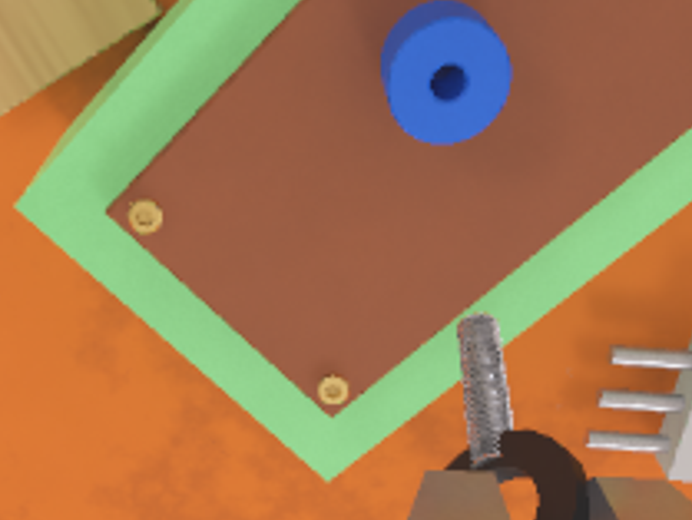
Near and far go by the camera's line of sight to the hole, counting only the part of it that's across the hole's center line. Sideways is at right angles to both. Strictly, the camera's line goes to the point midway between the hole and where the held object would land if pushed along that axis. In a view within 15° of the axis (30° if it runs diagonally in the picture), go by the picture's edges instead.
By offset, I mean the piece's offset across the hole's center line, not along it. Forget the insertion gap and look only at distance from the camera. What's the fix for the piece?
Move it toward the camera.
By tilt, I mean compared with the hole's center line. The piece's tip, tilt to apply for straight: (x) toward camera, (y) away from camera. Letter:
y
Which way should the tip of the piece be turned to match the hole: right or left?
Left
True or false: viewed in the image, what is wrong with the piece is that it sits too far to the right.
False
